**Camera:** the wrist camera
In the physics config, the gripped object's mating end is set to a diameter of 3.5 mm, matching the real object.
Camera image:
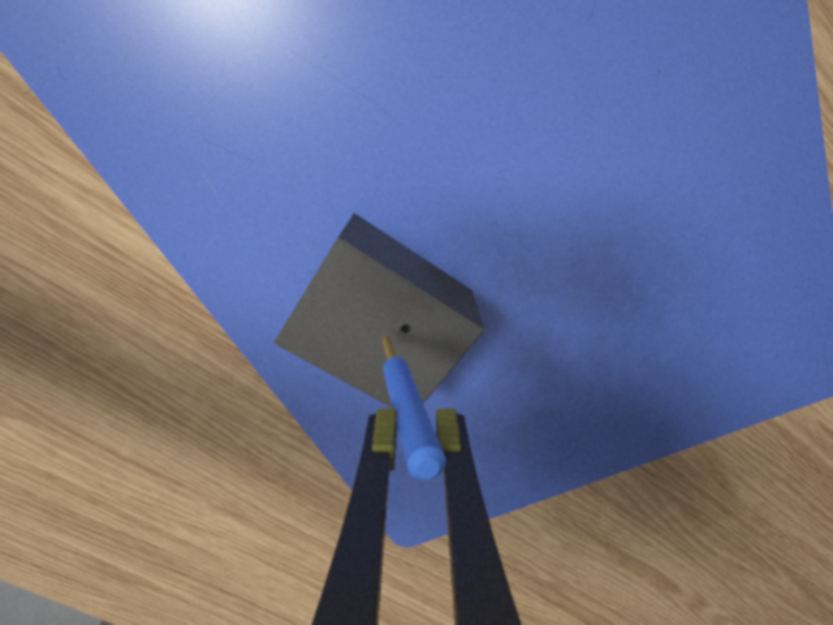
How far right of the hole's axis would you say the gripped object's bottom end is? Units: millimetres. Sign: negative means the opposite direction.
-9.5
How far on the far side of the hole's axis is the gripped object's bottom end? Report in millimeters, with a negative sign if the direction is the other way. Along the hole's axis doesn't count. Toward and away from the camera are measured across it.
-0.1
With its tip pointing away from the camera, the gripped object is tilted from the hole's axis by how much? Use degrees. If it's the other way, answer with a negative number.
10
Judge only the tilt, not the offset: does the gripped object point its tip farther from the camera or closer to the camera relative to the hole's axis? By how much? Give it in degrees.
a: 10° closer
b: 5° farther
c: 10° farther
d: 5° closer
c
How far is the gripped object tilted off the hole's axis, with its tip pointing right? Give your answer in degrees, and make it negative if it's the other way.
-9
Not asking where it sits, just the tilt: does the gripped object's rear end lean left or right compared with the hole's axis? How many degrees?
Right, 9°
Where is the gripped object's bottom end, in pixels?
(384, 335)
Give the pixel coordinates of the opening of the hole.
(406, 329)
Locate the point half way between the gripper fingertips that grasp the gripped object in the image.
(416, 419)
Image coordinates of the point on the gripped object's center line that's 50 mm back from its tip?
(399, 381)
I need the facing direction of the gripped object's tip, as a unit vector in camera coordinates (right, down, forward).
[-0.17, -0.26, 0.95]
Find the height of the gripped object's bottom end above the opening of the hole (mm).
7.6 mm
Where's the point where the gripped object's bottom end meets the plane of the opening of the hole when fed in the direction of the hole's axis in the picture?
(385, 327)
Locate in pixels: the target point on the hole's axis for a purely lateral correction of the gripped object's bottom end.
(405, 337)
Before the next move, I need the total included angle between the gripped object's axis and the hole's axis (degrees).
13°
